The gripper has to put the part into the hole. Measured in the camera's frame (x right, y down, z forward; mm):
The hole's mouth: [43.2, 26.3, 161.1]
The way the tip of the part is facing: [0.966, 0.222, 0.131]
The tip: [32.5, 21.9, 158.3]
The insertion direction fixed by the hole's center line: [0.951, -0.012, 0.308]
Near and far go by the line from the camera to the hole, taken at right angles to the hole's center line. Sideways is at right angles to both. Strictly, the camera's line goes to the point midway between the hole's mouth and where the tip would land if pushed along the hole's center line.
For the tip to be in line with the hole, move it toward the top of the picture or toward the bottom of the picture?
Down
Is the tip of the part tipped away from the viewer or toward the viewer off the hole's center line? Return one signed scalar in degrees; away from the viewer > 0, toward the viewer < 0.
-8
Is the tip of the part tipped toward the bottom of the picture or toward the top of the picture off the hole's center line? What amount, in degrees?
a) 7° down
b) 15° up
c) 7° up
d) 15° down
d
